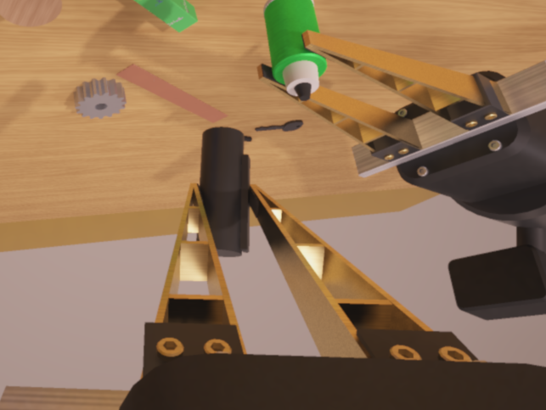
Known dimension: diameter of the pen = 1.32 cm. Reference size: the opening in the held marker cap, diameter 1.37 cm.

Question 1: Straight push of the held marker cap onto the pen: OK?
Not yet. Tilt the held marker cap's back end 6.3° to the right and 5.9° toward the viewer, pivoting on its leading end. Shift the held marker cap 32.5 mm to the right and 6.4 mm toward the viewer. Then guide it straight on.
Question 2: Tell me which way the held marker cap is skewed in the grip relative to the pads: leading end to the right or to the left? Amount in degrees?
right, 4.6°
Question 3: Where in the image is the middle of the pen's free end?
[304, 98]
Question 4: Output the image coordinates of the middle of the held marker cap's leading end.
[223, 134]
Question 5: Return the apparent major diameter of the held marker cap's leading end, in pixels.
42 px
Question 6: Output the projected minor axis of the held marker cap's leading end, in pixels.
16 px
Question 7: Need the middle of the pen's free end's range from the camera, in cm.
18.7 cm
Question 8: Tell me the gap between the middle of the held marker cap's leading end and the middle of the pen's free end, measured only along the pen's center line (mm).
8.1 mm
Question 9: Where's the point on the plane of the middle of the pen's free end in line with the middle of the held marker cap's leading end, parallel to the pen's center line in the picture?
[221, 117]
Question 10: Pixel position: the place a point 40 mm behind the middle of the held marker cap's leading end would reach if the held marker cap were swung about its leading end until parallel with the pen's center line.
[230, 231]
